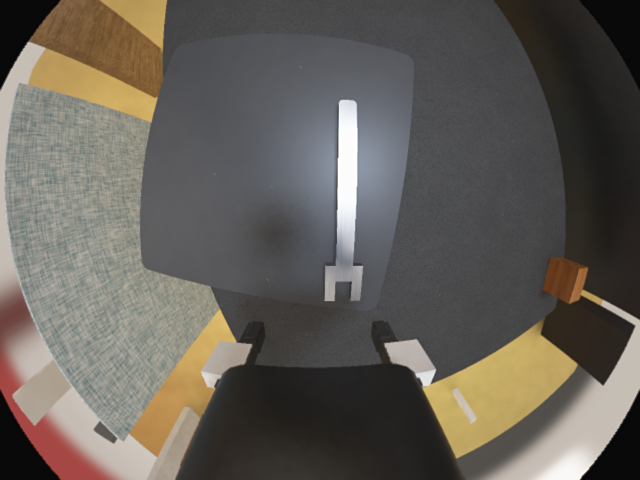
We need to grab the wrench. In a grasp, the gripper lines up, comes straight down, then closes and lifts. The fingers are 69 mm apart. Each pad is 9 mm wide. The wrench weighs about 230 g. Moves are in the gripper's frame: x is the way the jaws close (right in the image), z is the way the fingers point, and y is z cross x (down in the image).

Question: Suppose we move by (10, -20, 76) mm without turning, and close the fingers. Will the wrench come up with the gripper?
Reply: Yes.

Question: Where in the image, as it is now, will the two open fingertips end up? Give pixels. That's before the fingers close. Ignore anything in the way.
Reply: (291, 264) and (365, 263)

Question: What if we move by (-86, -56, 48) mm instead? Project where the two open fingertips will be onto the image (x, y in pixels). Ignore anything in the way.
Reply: (179, 233) and (251, 232)

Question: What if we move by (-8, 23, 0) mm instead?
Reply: (258, 354) and (357, 355)
